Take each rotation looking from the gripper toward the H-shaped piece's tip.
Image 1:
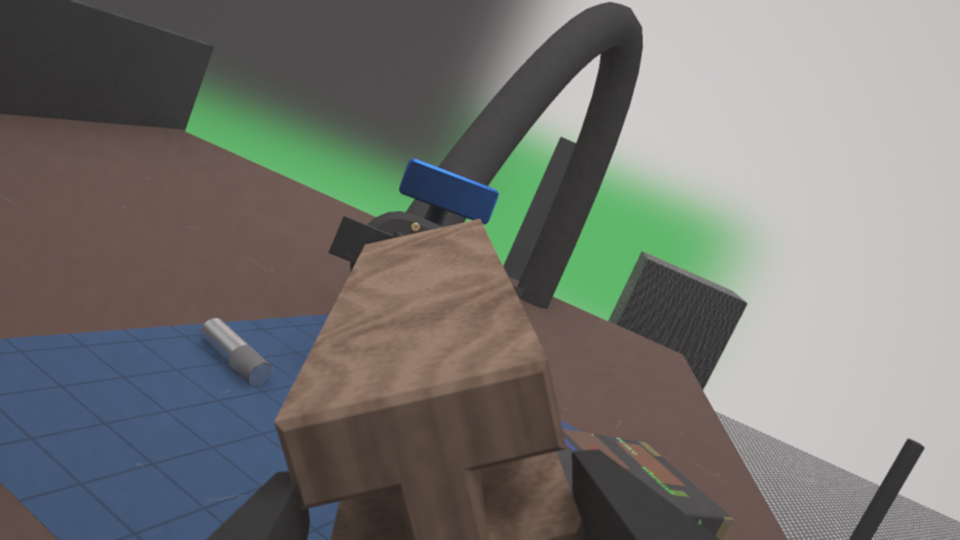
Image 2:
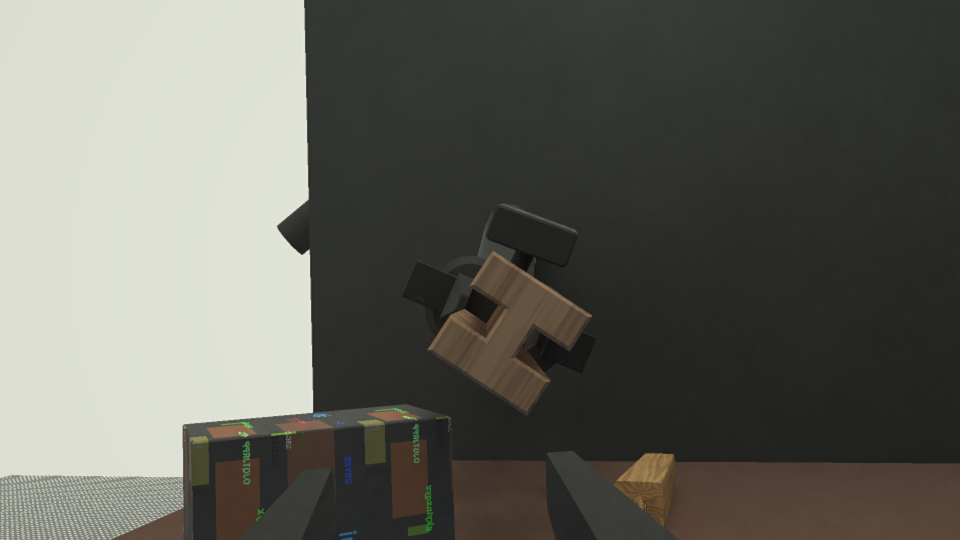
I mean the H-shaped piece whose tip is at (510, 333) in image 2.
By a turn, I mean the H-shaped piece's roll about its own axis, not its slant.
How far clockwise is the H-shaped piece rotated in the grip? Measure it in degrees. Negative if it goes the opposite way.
-10.1
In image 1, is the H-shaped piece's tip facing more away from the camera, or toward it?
away
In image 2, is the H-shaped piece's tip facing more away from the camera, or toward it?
toward
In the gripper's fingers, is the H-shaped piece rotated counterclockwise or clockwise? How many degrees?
counterclockwise, 10.1°
